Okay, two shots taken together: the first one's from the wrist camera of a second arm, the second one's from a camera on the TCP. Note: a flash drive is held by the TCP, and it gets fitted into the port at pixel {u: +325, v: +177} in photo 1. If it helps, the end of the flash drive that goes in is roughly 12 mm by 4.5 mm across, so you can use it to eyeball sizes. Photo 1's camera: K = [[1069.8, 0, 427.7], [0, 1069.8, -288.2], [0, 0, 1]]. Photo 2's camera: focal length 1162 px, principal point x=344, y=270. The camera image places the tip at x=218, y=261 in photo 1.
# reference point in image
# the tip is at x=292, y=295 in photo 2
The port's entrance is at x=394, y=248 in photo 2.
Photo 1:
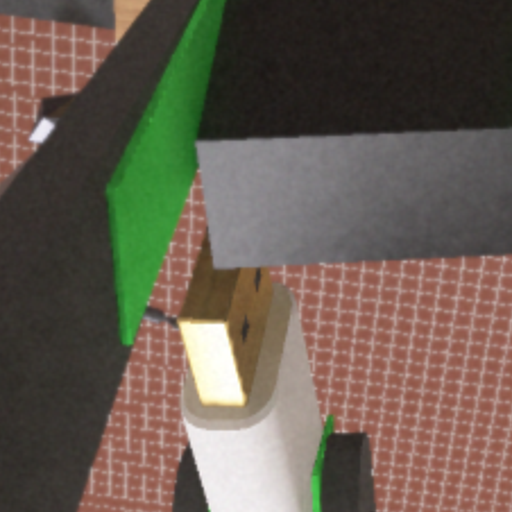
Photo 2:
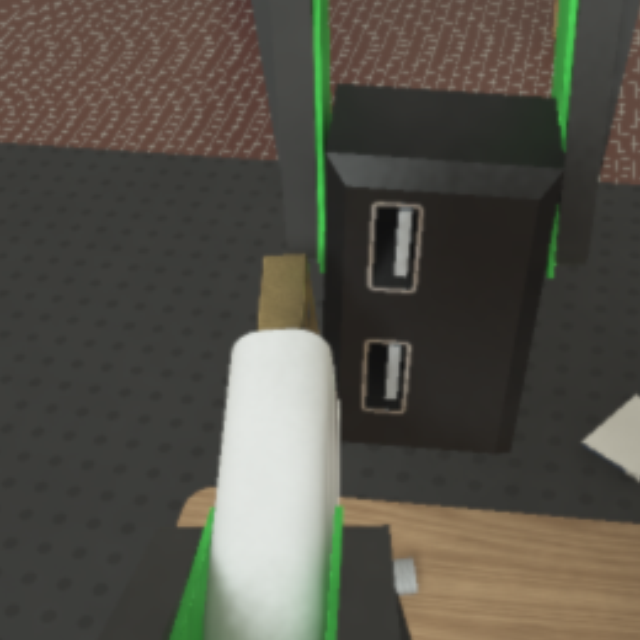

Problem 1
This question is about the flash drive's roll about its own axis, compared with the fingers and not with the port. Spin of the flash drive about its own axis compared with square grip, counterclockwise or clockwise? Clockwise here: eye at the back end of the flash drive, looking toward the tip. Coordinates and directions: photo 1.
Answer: Counterclockwise
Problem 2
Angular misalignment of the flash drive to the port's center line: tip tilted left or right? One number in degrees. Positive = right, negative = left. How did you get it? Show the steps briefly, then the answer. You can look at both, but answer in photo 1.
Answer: Tip at x=218, y=261
30 mm back along its center line: x=267, y=460
If it were straight, that would be at x=246, y=462
The difference has a component of 21.4 px right
At about 9.9 px/mm, that's 21.4 / 9.9 = 2.2 mm
Its back end leans asin(2.2 / 30) = 4° that way, so its tip points left
Answer: -4
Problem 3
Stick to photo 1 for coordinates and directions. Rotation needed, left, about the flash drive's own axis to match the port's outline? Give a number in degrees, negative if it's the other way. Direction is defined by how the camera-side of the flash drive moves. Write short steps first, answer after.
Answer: Across its tip, its midline runs from x=194, y=261 to x=241, y=261
Matched to the port, that would run from x=194, y=263 to x=242, y=259
So it's rolled about 7° left
Answer: -7
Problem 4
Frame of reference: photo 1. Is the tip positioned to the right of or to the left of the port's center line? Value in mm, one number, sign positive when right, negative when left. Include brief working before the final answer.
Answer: Tip at x=218, y=261, port at x=325, y=177
Gap along the axis ≈ 9.4 mm
Pushed straight in, it lands at x=207, y=187
Its miss has a component of 118.4 px left
Scale that way ≈ 11.39 px/mm
Offset = 118.4 / 11.39 = 10.4 mm
Answer: -10.4
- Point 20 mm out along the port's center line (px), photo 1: x=337, y=327
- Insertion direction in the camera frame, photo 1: [-0.02, -0.91, -0.41]
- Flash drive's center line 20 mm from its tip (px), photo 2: x=283, y=443
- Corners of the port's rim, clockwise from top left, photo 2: x=375, y=204, x=420, y=207, x=412, y=290, x=370, y=287
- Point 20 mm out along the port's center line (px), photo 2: x=384, y=380
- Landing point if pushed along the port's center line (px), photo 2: x=301, y=238
